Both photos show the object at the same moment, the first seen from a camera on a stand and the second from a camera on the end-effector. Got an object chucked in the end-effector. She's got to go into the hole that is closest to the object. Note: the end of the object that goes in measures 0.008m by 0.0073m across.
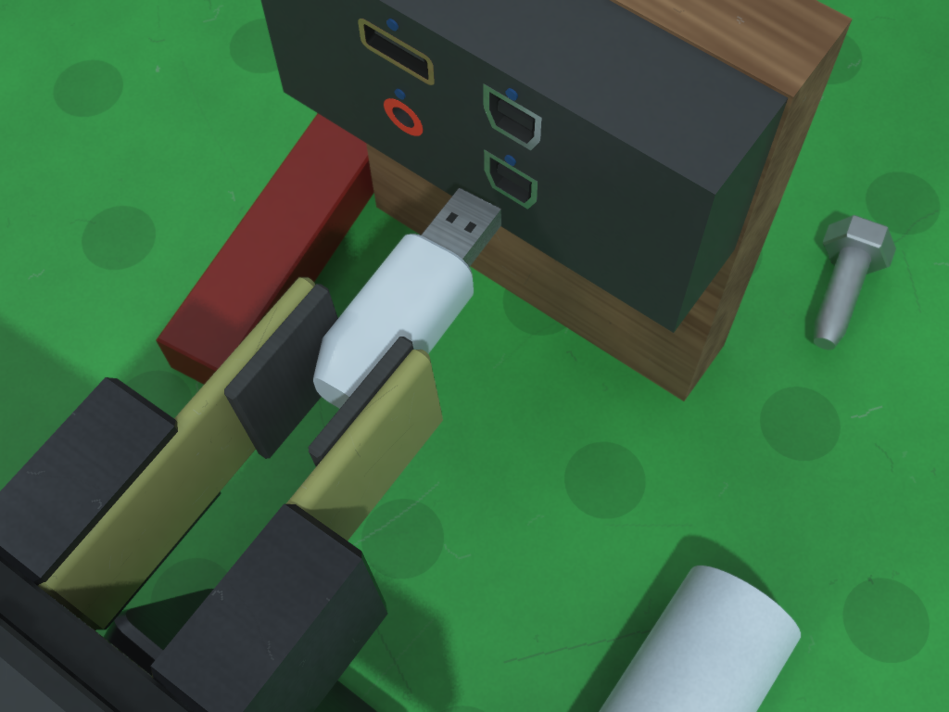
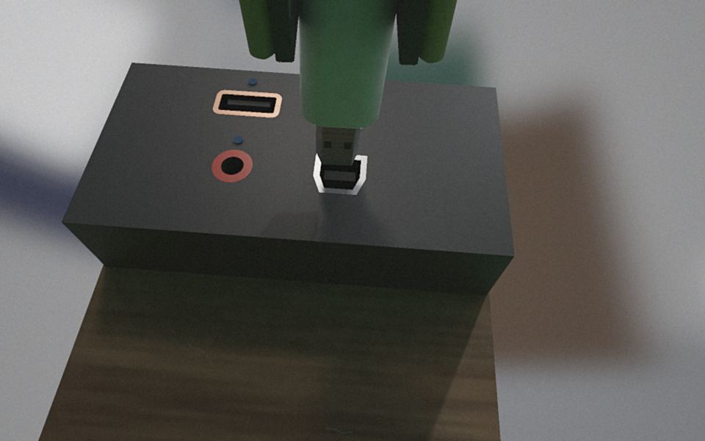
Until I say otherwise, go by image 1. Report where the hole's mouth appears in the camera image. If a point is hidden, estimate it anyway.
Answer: [510, 182]
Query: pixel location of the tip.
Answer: [481, 210]
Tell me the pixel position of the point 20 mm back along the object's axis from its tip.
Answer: [411, 300]
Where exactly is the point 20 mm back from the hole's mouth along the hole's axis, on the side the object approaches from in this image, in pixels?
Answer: [437, 269]
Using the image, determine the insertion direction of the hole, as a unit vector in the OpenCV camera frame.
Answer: [0.59, -0.74, 0.33]
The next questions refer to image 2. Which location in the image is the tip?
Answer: [336, 150]
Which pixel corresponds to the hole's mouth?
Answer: [339, 173]
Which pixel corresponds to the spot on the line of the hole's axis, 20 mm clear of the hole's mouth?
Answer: [340, 103]
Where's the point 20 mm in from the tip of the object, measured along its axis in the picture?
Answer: [342, 66]
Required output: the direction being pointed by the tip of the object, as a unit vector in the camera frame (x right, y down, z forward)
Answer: [-0.08, 0.54, 0.84]
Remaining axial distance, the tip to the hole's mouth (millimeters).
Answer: 7.2 mm
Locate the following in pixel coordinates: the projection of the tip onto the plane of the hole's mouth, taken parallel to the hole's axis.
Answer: [336, 173]
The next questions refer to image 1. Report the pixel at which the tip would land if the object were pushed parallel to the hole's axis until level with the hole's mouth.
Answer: [507, 180]
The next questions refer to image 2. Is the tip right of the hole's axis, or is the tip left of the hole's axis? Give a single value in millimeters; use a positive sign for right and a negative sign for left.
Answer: -0.6
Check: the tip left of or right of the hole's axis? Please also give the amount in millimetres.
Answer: 0.6 mm left
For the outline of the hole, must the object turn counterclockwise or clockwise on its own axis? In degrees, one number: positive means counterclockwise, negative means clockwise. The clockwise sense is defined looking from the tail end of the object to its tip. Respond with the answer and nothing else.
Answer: -4
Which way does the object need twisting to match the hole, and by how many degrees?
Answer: Clockwise, 4°
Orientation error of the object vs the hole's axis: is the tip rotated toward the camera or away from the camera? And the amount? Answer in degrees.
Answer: 2° toward
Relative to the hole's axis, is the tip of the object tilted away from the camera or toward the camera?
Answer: Toward
